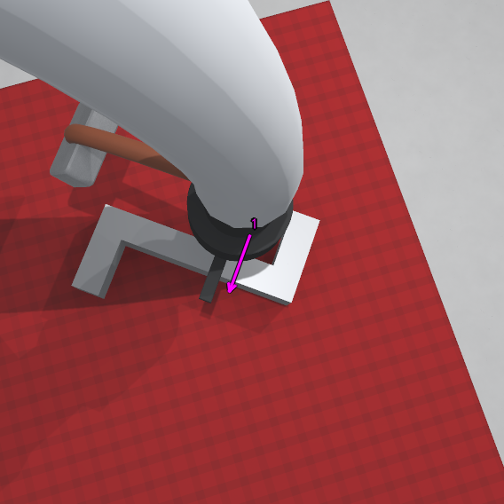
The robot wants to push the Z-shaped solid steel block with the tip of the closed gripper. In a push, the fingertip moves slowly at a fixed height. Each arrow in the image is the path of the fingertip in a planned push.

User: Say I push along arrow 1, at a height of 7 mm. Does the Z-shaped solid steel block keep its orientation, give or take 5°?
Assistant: No
